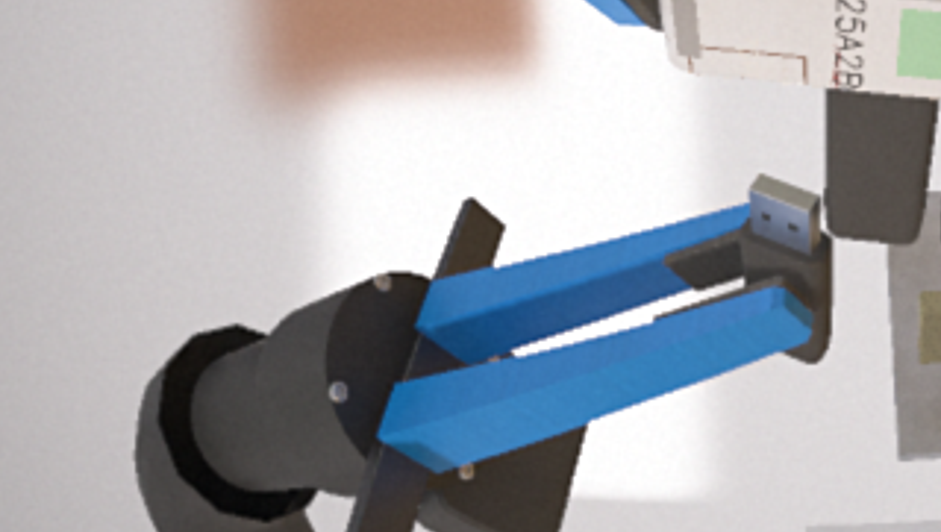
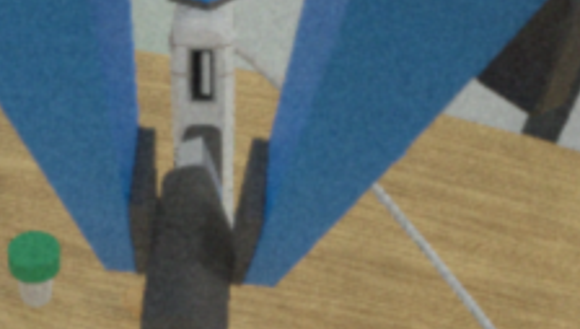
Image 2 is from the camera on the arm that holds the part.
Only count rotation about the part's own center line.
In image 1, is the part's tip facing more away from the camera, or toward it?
Toward
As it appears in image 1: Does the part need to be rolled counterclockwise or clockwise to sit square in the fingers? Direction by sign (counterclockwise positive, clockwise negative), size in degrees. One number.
24
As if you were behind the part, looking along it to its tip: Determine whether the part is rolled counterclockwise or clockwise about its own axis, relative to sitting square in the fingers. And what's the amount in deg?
Counterclockwise, 24 degrees
